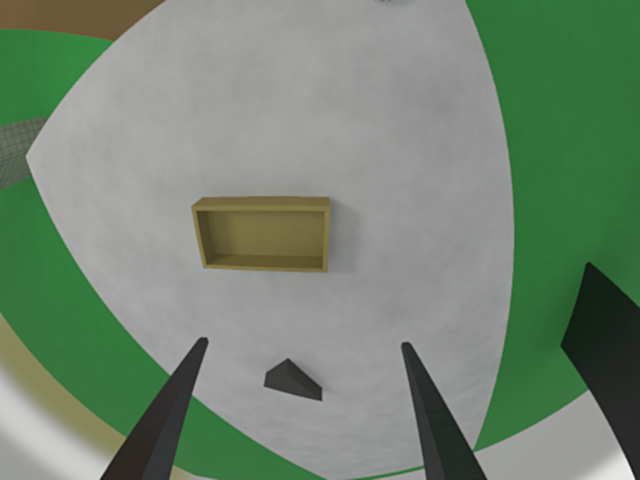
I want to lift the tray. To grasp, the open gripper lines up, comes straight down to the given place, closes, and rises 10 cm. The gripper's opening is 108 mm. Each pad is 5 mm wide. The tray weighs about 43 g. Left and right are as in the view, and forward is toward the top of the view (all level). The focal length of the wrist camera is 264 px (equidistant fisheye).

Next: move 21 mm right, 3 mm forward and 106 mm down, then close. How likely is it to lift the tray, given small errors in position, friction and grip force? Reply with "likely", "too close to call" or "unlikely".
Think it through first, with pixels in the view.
Open fingertips: (272, 247) and (395, 248)
Their height above the table: 12 mm
Way in: clear.
The fingers overlap it by 12 mm from their tips.
Width at the pads: 4 mm
Once gripped, the pads press on it head-on.
Weight: about 43 g
Center of mass: (262, 232), 56 mm horizontally from the middle of where it's gripped
The pads can hold that.
Answer: likely

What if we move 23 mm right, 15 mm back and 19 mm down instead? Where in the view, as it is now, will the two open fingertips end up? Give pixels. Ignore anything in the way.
(256, 337) and (423, 335)

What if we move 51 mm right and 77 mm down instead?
(304, 268) and (437, 267)

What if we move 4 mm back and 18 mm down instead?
(219, 322) and (393, 326)

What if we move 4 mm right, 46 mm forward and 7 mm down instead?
(198, 265) and (423, 267)
